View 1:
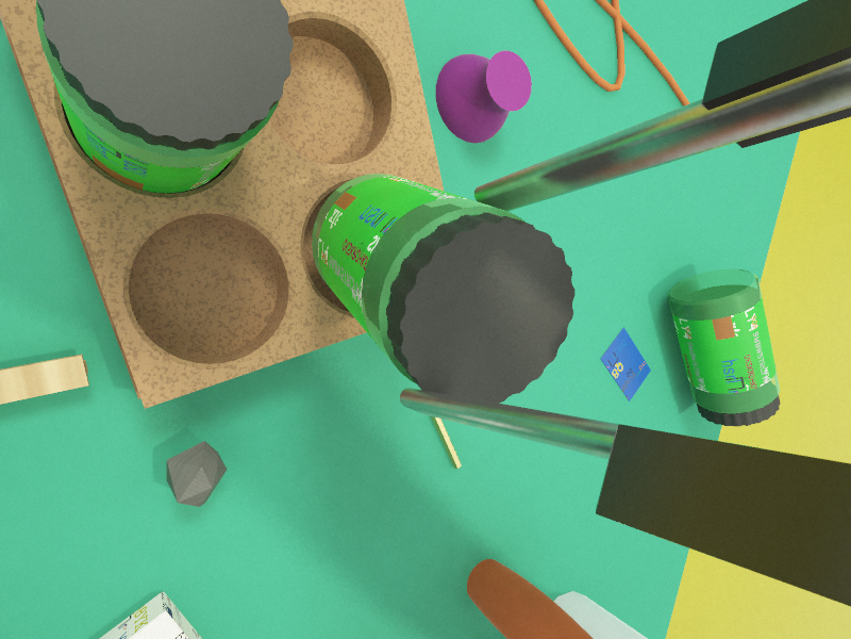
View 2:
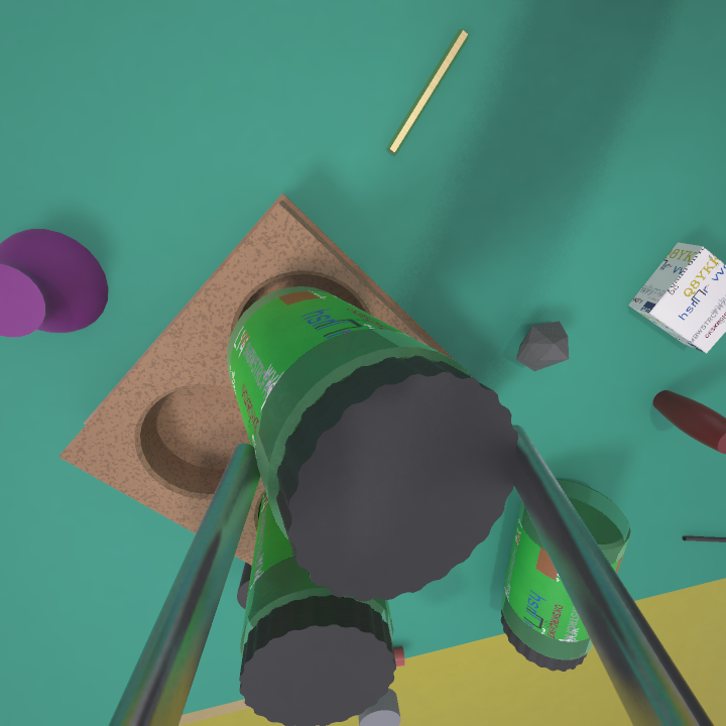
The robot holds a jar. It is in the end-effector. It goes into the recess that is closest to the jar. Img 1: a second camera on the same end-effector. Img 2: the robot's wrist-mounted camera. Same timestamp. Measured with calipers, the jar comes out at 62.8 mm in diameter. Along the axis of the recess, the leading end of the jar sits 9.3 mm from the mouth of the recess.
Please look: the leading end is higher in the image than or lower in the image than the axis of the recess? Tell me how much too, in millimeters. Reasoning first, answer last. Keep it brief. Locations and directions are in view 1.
Leading end at [376, 240], recess at [369, 249]
Gap along the axis ≈ 9.3 mm
Pushed straight in, it lands at [368, 241]
Its miss has a component of 7.5 px toward the top of the picture
Scale that way ≈ 2.05 px/mm
Offset = 7.5 / 2.05 = 3.7 mm
Answer: 3.7 mm higher

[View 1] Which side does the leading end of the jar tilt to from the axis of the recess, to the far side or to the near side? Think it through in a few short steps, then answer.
Leading end at [376, 240]
50 mm back along its center line: [416, 267]
If it were straight, that would be at [429, 235]
The difference has a component of 13.3 px to the near side
At about 2.2 px/mm, that's 13.3 / 2.2 = 6.0 mm
Its rear end leans asin(6.0 / 50) = 7° that way, so its leading end points to the far side
Answer: far side

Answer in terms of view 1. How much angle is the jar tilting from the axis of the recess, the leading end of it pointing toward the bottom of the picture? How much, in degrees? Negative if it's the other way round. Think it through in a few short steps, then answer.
Leading end at [376, 240]
50 mm back along its center line: [416, 267]
If it were straight, that would be at [429, 235]
The difference has a component of 31.3 px toward the bottom of the picture
At about 2.55 px/mm, that's 31.3 / 2.55 = 12.3 mm
Its rear end leans asin(12.3 / 50) = 14° that way, so its leading end points toward the top of the picture
Answer: -14
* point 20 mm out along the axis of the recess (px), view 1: [386, 247]
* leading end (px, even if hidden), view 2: [298, 354]
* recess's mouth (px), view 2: [305, 343]
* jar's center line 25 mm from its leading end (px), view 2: [313, 372]
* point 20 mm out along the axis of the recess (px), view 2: [304, 358]
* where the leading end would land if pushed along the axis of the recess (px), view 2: [298, 347]

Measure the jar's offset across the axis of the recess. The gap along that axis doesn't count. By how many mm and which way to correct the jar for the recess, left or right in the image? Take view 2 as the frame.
2.9 mm right

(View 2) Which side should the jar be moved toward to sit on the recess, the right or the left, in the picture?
right
